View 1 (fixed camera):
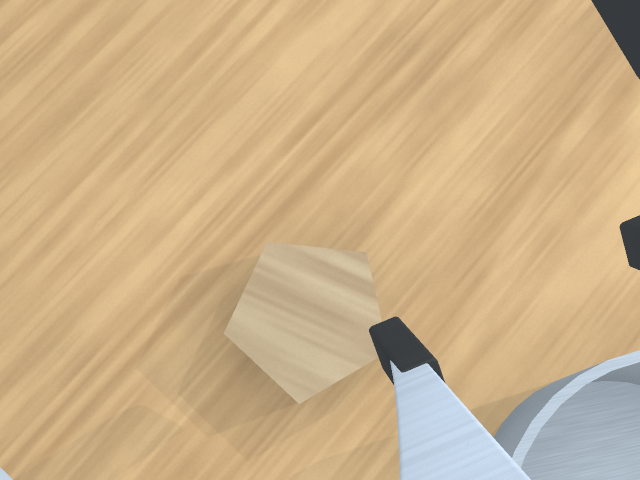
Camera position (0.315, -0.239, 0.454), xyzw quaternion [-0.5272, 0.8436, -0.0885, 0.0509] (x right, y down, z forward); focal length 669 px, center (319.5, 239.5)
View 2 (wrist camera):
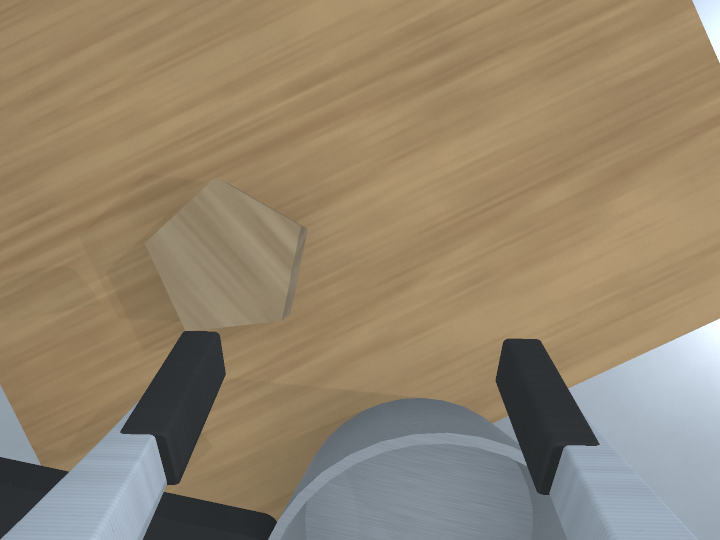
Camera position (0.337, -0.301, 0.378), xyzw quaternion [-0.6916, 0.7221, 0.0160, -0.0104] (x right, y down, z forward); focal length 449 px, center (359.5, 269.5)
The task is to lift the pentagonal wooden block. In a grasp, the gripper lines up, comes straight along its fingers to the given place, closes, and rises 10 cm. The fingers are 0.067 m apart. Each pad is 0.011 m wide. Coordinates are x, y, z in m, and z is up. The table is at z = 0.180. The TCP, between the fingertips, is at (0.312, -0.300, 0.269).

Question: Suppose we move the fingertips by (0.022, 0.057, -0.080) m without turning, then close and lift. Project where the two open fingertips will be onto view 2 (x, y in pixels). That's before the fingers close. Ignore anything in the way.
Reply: (144, 265) and (302, 269)

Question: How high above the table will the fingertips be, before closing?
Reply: 0.009 m

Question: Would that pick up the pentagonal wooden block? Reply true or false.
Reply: true
